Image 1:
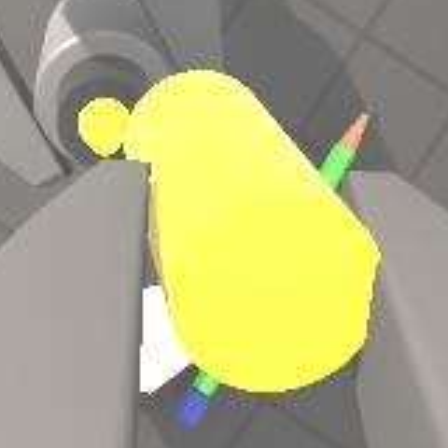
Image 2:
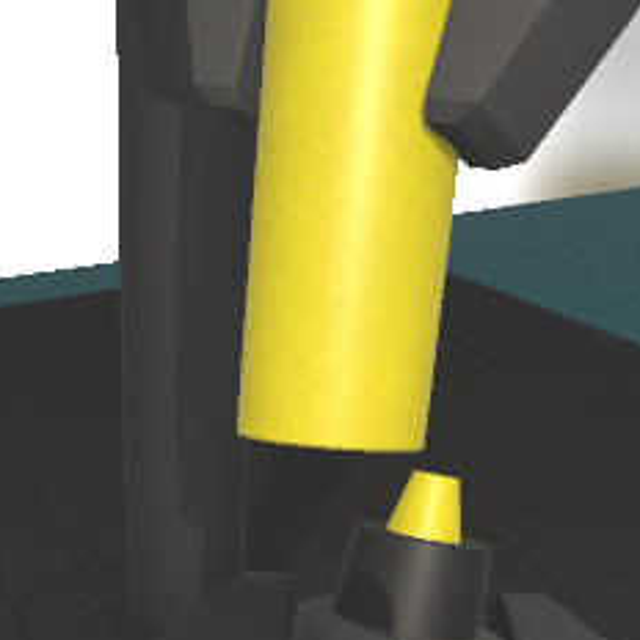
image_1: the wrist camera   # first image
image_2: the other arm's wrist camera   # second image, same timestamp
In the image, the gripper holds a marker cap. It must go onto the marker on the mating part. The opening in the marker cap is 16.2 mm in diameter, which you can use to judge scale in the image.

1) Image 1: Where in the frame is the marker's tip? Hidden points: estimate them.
(104, 139)
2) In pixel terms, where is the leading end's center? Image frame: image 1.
(196, 142)
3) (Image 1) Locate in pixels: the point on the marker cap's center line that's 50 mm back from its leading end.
(274, 292)
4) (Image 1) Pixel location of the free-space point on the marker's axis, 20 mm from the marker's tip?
(104, 198)
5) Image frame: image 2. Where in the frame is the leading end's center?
(329, 441)
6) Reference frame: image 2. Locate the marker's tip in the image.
(436, 474)
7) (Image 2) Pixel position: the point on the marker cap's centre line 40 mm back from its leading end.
(371, 8)
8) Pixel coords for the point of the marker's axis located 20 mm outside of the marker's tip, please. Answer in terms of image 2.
(482, 264)
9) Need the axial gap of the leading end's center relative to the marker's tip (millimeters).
1 mm
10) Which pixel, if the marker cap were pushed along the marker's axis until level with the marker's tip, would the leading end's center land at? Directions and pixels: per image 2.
(327, 452)
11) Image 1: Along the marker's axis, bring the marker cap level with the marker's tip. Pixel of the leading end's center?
(195, 139)
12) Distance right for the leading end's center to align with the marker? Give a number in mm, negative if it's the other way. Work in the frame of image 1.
-12
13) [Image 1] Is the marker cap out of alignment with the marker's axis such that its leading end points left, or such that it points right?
Left
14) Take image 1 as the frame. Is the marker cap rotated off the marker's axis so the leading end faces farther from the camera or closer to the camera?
Farther
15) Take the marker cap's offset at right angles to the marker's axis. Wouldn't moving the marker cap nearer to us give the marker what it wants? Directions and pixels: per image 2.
Yes
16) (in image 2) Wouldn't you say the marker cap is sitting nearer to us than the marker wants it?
No
